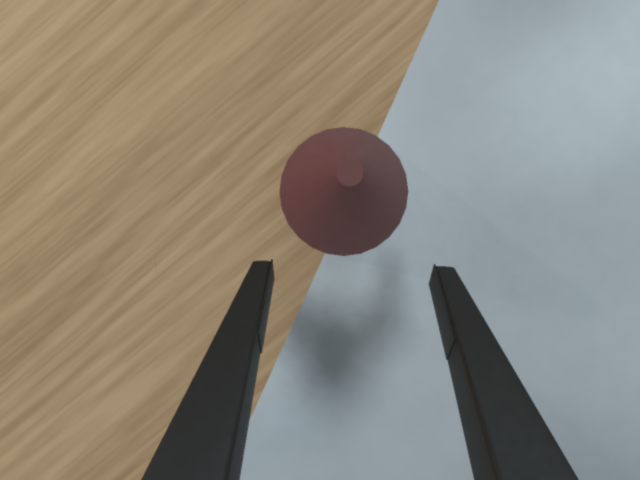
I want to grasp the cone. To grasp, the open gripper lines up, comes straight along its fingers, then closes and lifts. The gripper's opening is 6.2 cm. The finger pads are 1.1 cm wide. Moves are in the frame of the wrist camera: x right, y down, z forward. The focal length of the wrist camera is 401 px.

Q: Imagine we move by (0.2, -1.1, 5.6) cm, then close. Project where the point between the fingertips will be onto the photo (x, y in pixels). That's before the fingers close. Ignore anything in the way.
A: (347, 243)

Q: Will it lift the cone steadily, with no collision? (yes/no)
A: no

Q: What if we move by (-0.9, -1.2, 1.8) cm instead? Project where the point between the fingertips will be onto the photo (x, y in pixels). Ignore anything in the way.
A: (327, 240)

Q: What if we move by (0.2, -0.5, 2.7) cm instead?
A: (352, 256)

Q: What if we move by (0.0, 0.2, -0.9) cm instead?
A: (354, 278)

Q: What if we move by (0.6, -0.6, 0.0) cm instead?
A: (367, 256)

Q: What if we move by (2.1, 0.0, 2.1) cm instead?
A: (394, 267)

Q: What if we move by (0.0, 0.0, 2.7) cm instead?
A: (347, 266)

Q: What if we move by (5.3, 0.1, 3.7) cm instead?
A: (453, 267)
